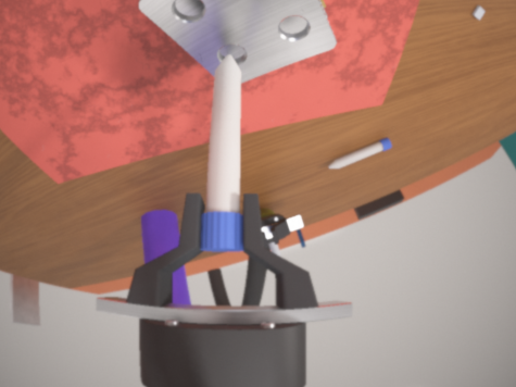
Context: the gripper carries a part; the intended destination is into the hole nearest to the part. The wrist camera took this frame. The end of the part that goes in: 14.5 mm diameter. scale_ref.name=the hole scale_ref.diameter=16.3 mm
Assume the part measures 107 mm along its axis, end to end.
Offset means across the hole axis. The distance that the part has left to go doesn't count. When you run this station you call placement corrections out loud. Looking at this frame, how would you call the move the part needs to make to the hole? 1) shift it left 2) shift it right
2

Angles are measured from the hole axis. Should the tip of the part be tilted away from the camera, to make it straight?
Yes

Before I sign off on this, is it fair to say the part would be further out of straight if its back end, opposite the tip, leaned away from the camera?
Yes

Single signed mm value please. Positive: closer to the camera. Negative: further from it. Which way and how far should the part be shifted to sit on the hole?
-2.2

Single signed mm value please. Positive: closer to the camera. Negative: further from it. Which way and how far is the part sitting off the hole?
2.2
